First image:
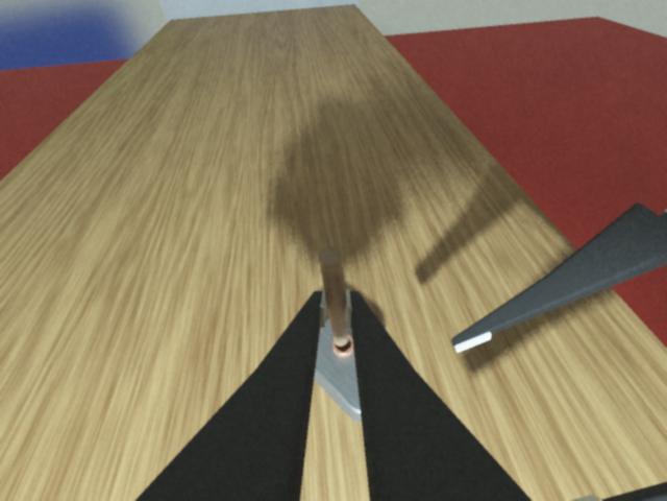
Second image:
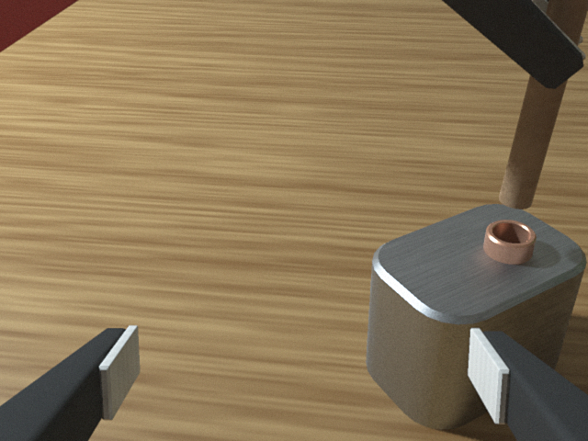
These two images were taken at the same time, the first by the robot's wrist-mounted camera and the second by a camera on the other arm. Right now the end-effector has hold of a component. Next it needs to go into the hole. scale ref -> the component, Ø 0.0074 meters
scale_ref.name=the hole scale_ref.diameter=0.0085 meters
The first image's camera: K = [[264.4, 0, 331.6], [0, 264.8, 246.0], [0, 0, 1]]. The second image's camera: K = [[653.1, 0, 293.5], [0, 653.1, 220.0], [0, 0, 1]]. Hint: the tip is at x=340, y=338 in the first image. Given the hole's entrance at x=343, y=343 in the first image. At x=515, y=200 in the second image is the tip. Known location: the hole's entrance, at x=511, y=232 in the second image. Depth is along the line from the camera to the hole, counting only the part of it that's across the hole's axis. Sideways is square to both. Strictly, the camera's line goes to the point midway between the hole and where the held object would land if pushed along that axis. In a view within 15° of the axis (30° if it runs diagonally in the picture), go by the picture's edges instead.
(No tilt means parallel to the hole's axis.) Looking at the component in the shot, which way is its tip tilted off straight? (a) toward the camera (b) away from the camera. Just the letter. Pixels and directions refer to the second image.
a
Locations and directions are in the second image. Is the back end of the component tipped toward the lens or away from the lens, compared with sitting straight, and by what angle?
Away from the lens, 2°
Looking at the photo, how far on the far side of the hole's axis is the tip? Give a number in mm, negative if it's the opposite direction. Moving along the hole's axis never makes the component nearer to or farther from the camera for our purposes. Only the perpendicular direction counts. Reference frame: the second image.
+1.1
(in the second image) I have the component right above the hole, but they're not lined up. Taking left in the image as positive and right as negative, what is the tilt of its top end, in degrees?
-3°
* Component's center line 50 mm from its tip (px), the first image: x=333, y=281
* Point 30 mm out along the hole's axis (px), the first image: x=342, y=319
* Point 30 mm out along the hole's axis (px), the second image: x=535, y=115
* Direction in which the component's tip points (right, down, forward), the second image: [-0.05, 0.84, 0.54]
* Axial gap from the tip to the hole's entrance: 8.0 mm
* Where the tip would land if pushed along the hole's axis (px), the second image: x=509, y=229
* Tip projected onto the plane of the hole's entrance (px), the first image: x=340, y=344
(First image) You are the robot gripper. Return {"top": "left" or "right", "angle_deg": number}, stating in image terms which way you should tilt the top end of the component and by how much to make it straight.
{"top": "right", "angle_deg": 2}
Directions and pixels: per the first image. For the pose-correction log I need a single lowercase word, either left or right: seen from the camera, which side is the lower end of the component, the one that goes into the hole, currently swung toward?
right
